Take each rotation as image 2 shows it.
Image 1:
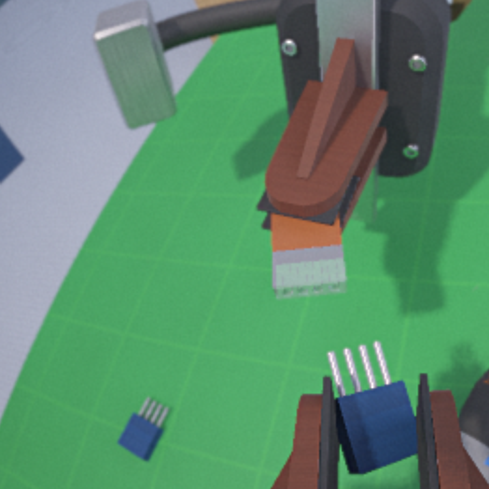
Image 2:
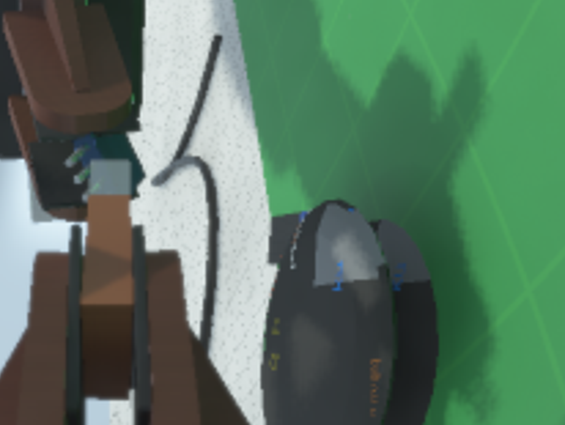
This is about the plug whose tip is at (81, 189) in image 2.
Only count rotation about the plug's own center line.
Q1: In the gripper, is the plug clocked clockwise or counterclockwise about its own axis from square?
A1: Counterclockwise
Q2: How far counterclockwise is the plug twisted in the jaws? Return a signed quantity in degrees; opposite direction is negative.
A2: 31.8
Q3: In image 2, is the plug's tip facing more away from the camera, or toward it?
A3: Toward
